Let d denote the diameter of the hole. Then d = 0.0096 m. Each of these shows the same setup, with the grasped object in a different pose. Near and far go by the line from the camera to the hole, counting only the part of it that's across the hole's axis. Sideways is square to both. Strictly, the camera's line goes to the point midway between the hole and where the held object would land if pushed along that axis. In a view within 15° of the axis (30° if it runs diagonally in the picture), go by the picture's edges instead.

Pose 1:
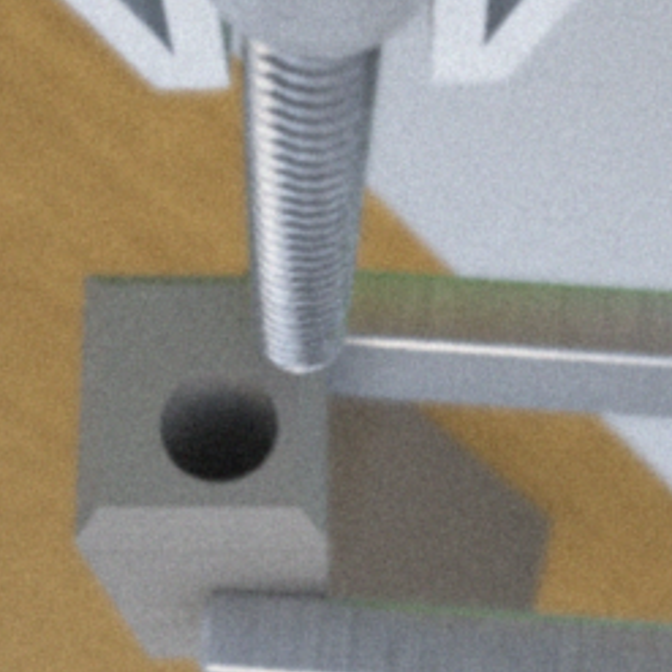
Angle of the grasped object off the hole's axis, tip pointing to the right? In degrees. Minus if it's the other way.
-3
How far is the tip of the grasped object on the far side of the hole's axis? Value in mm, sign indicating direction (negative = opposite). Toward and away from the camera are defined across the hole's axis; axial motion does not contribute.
7
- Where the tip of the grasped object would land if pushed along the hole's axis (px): (299, 331)
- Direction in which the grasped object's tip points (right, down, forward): [-0.06, 0.23, 0.97]

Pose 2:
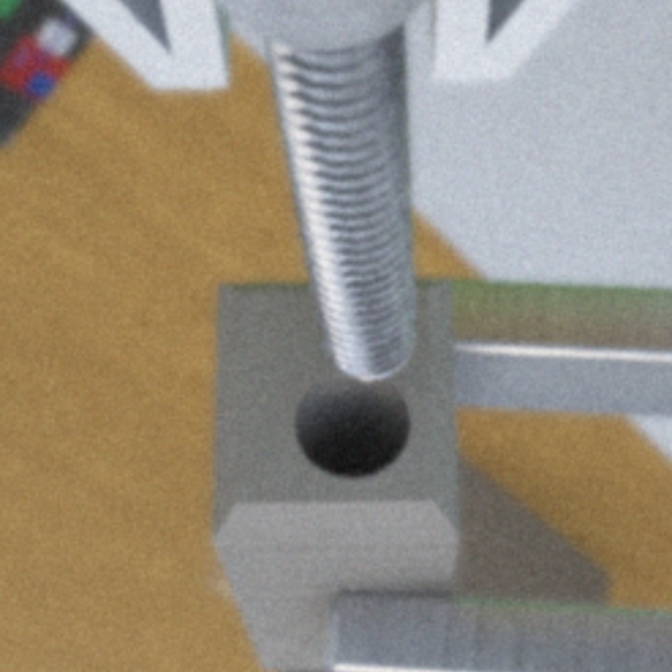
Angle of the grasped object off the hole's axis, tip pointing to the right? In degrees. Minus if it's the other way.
2
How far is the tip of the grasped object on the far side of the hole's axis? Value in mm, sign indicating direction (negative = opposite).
6
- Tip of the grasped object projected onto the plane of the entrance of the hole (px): (369, 353)
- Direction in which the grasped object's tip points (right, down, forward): [0.06, 0.25, 0.97]

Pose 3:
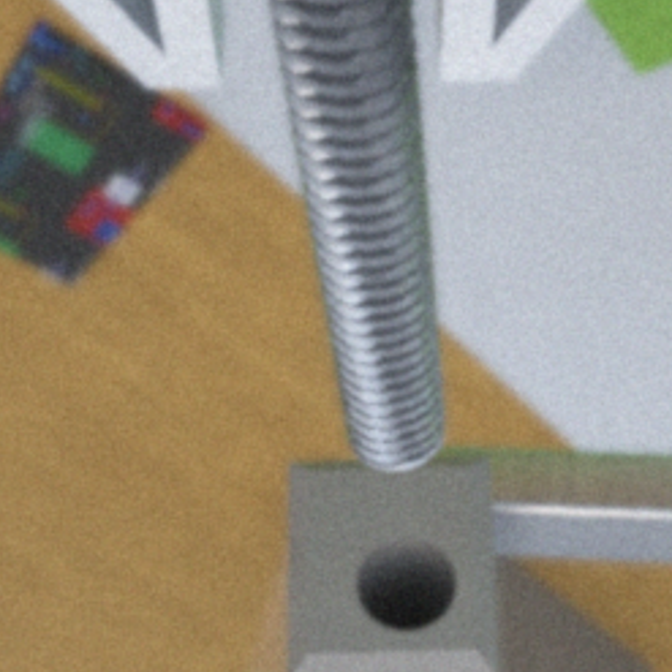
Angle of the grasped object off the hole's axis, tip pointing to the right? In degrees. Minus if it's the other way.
2
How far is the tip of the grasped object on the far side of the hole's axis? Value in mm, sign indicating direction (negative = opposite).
3
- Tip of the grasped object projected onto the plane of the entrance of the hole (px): (404, 557)
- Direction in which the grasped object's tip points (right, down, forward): [0.10, 0.50, 0.86]

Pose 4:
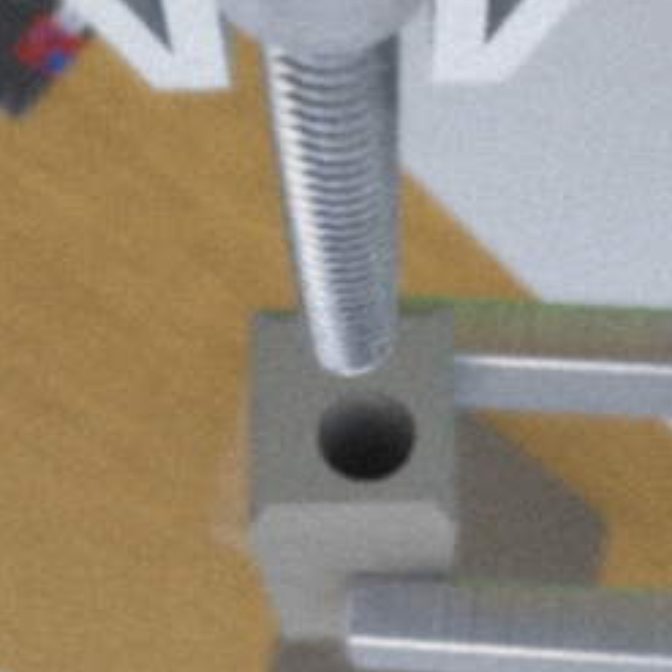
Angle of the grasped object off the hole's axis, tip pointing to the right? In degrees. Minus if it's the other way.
0
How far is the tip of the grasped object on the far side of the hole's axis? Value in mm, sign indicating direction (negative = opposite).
1
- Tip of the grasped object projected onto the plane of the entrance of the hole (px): (355, 427)
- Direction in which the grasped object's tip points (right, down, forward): [0.02, 0.24, 0.97]

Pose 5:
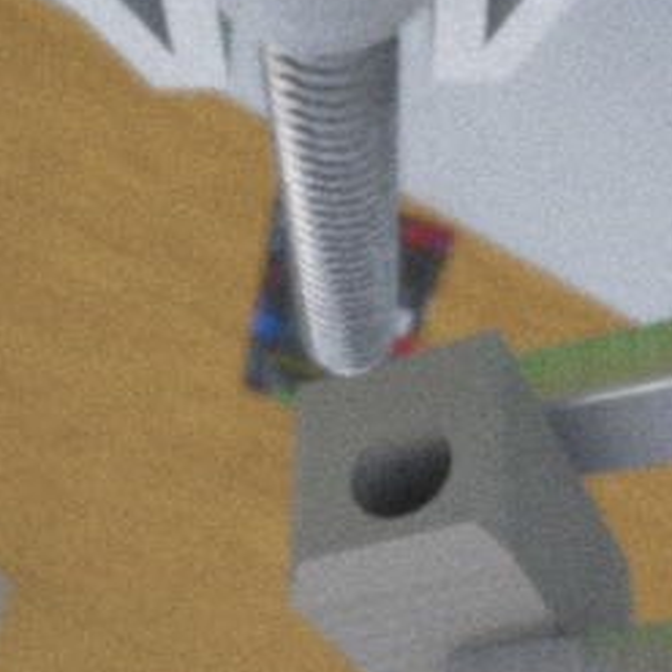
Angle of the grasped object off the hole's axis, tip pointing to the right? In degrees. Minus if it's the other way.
-13
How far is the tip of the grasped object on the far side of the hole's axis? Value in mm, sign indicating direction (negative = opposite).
6
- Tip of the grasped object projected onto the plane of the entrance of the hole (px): (402, 408)
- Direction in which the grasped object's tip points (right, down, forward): [0.02, 0.24, 0.97]

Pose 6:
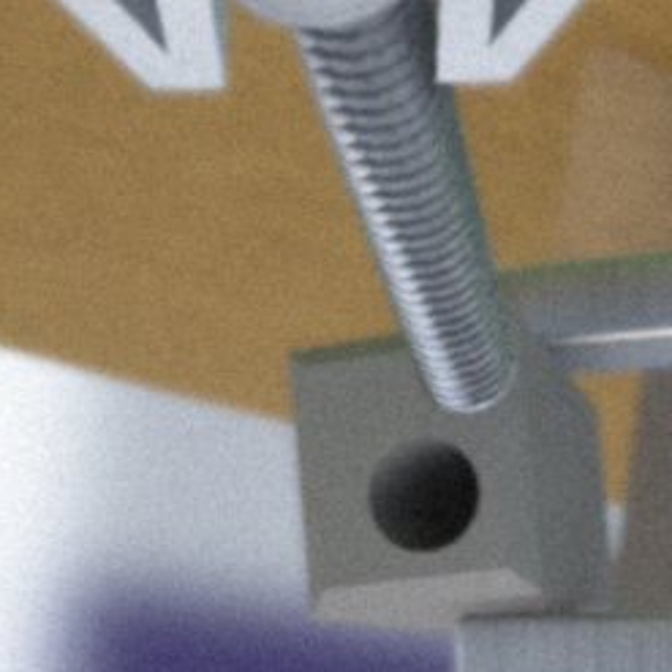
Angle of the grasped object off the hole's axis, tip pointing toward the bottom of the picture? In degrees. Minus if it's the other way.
18
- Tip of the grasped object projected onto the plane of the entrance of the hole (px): (475, 378)
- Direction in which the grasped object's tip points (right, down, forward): [0.22, 0.34, 0.91]

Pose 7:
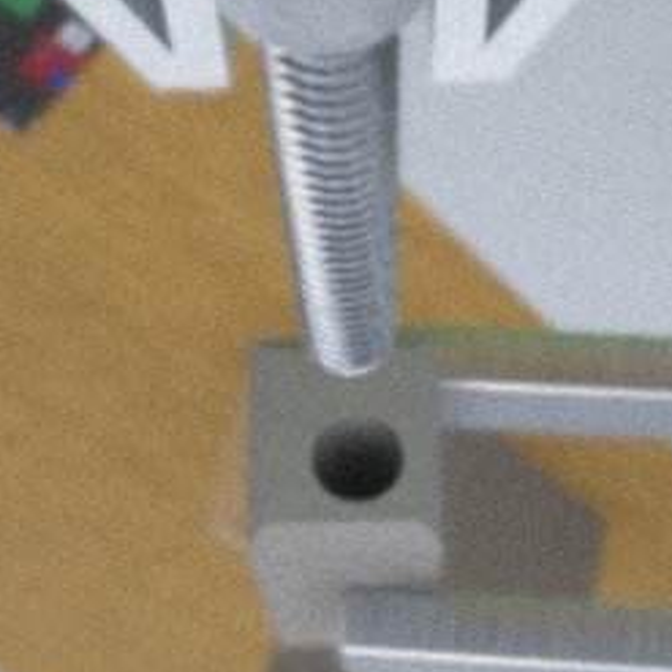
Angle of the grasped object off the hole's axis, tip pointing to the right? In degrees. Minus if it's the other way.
0
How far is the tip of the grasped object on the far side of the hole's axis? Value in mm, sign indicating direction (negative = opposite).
0
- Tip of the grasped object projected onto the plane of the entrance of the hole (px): (357, 458)
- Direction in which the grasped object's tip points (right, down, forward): [0.02, 0.24, 0.97]

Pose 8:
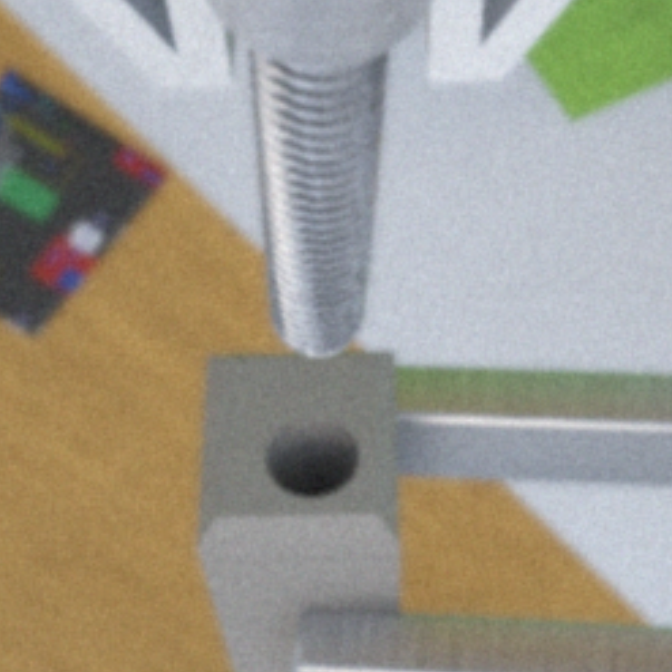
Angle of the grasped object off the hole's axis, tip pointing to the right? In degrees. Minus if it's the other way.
-2
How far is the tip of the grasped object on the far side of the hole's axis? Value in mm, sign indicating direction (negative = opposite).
-4
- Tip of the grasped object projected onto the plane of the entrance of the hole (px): (334, 485)
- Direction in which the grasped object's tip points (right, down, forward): [-0.03, 0.19, 0.98]
